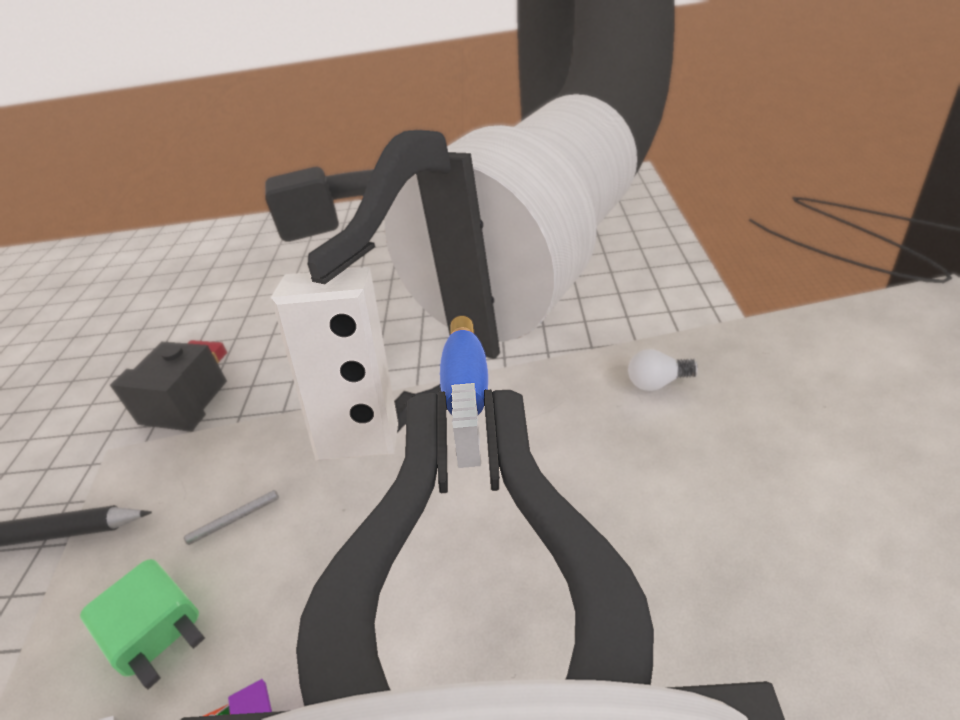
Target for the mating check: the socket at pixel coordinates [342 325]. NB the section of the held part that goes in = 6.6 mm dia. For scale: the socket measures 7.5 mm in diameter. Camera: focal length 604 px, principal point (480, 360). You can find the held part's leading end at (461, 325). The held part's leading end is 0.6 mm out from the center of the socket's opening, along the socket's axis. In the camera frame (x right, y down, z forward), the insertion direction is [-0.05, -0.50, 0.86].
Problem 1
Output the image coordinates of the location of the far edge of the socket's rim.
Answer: (341, 336)
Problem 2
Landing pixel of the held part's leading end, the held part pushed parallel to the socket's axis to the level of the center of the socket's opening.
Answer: (461, 324)
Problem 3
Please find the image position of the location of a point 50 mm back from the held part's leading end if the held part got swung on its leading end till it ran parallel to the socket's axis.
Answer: (466, 426)
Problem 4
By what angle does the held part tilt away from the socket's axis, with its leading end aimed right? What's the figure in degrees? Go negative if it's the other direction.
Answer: -0.4
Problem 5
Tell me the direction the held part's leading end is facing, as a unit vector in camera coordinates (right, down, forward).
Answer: [-0.05, -0.53, 0.85]
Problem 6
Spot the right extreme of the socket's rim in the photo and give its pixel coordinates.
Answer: (355, 327)
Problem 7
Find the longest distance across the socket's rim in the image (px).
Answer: 26 px
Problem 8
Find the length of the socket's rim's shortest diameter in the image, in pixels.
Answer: 22 px
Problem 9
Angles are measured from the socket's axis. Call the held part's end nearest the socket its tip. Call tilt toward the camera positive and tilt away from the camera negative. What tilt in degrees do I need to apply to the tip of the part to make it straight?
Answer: -1.8°
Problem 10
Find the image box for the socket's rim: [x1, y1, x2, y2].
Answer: [329, 314, 355, 336]
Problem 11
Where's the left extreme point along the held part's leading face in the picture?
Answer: (450, 323)
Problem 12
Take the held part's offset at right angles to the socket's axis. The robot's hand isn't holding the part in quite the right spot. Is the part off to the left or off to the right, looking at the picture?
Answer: It's off to the right.
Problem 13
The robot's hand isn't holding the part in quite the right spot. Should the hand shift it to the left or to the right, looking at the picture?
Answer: It should shift it to the left.
